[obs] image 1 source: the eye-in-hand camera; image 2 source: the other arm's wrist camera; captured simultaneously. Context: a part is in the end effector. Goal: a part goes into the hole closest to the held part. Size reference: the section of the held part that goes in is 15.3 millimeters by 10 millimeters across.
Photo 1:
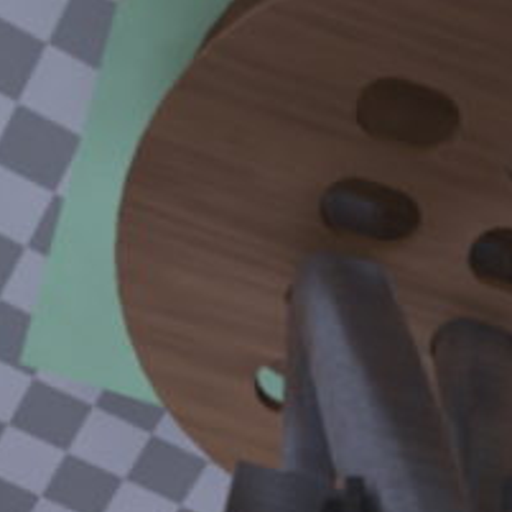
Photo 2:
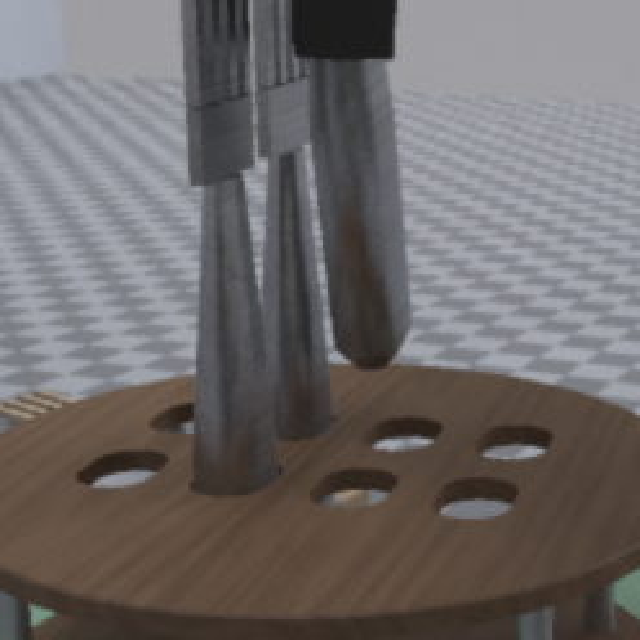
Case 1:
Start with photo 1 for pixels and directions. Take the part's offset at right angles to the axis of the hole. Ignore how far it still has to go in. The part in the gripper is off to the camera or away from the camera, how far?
Away from the camera, 4.3 mm.

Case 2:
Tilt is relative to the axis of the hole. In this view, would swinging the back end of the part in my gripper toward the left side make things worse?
No

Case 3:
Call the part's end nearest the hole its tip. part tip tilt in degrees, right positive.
-15

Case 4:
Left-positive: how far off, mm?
3.7 mm

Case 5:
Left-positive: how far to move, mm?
-3.7 mm

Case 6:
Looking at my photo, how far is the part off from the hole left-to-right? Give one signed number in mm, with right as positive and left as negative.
-3.7 mm

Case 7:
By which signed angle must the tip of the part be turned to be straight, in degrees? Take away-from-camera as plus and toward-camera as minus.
+3°

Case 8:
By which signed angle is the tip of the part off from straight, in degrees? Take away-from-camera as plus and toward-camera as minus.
-3°

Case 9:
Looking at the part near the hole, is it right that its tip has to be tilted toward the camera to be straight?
No

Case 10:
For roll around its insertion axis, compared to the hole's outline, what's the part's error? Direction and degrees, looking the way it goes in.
Clockwise 7°
